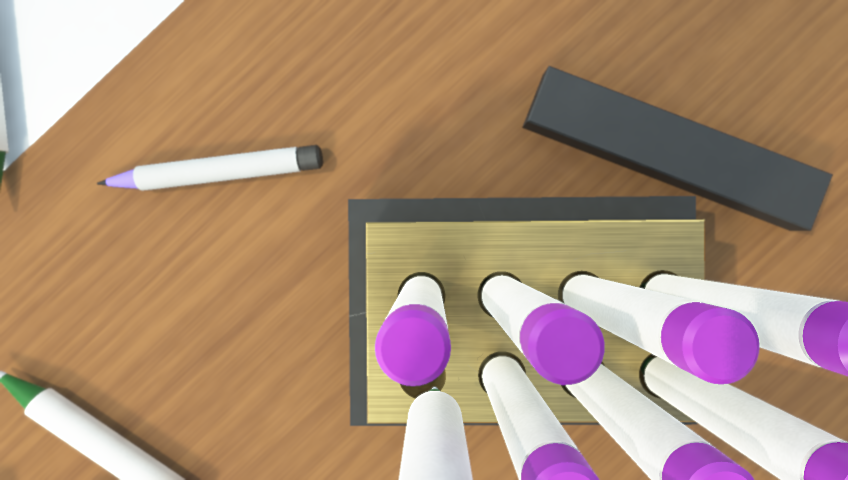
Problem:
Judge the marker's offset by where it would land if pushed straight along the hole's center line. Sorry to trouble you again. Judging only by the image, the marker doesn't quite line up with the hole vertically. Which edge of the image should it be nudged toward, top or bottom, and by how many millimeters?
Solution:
Bottom, 1.0 mm
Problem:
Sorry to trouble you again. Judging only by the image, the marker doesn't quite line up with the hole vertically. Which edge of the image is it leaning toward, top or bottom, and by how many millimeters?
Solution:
Top, 1.0 mm
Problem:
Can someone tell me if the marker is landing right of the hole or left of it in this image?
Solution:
It's landing right of it.
